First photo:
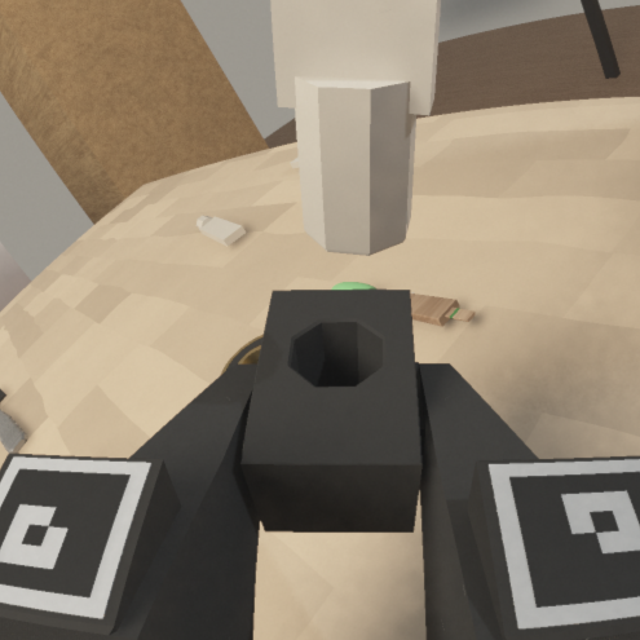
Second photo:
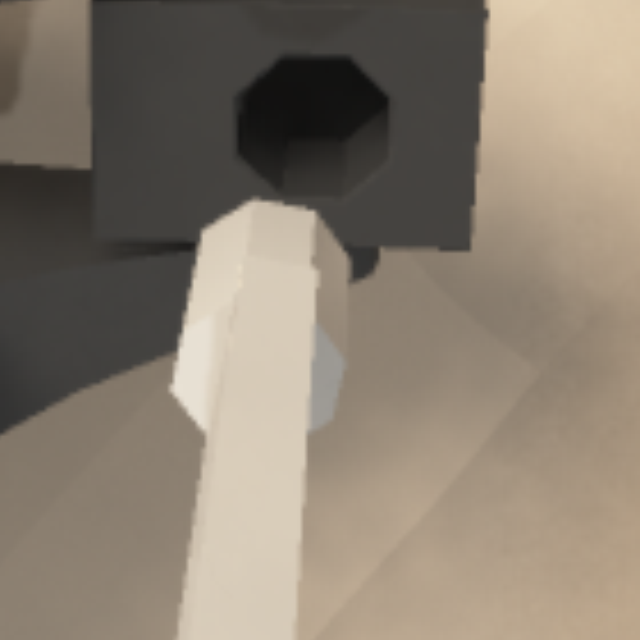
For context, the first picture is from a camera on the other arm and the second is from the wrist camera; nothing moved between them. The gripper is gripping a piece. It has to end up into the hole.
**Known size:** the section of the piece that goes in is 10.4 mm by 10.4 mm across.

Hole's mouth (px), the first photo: (337, 350)
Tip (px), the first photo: (358, 227)
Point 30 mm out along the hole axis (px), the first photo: (326, 135)
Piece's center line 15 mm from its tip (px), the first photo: (357, 89)
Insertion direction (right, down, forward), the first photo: [-0.03, 0.65, 0.76]
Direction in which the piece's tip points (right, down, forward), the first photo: [-0.03, 0.65, 0.76]
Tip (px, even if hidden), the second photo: (270, 268)
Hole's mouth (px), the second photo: (314, 129)
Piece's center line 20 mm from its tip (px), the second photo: (255, 398)
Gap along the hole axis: 20.6 mm
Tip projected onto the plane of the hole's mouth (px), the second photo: (283, 165)
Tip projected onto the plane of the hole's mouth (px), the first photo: (360, 363)
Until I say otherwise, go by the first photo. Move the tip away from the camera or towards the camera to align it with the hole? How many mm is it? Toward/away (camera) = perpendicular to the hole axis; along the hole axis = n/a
Away, 2.6 mm
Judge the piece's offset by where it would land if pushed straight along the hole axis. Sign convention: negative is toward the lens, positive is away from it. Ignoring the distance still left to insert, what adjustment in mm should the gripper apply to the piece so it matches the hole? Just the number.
2.6
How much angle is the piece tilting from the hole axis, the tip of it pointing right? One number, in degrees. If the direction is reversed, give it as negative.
0
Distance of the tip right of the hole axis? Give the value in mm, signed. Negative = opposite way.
3.0
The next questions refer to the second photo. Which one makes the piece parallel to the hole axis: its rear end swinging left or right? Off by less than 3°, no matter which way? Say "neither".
neither
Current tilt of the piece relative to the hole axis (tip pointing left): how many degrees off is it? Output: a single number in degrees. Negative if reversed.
0
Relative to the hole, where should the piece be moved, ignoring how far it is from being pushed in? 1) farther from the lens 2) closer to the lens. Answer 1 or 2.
2
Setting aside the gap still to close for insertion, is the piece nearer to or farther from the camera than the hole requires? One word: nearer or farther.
farther
